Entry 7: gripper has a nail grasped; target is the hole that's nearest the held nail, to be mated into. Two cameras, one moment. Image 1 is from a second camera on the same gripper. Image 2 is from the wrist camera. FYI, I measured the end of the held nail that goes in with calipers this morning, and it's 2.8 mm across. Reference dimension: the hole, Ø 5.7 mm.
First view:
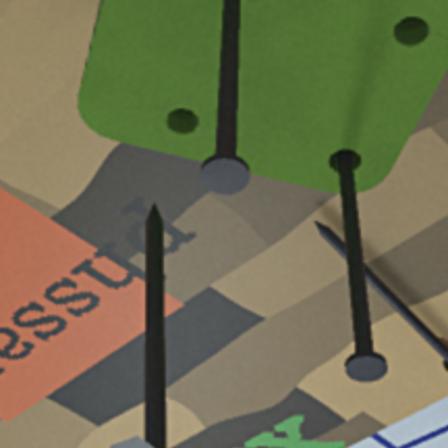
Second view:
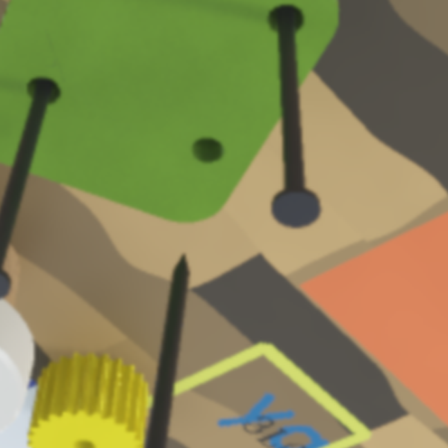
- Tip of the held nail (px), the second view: [184, 254]
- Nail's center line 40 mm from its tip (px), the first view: [155, 436]
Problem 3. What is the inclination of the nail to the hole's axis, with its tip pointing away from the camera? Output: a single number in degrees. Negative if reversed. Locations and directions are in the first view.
4
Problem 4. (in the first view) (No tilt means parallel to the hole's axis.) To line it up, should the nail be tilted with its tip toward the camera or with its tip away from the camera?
Tilt it 4° with its tip toward the camera.
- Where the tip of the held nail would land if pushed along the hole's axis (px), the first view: [165, 110]
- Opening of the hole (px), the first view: [182, 121]
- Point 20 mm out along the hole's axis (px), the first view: [174, 206]
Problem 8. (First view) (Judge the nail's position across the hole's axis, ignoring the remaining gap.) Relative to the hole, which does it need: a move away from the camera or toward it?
away
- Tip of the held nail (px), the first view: [154, 203]
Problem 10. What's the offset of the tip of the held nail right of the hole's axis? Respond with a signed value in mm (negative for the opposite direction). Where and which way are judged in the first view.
-3
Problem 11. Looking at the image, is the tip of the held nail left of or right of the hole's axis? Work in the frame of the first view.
Left
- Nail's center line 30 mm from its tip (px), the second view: [161, 409]
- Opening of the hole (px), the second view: [207, 150]
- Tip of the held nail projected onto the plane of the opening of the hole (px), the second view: [190, 161]
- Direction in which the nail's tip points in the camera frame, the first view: [-0.05, -0.52, 0.85]
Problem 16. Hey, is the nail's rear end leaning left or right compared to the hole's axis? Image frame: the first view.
Right
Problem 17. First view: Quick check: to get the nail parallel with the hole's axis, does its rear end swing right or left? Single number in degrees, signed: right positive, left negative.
-5
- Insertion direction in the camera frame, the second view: [0.04, -0.57, 0.82]
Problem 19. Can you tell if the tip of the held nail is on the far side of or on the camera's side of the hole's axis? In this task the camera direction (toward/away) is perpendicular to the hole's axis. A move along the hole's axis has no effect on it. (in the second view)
Far side
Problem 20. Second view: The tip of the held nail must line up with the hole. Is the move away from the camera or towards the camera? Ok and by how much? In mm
Towards, 3 mm
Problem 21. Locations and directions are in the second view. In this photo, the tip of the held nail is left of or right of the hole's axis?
Left
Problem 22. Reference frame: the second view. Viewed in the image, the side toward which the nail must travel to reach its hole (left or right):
Right
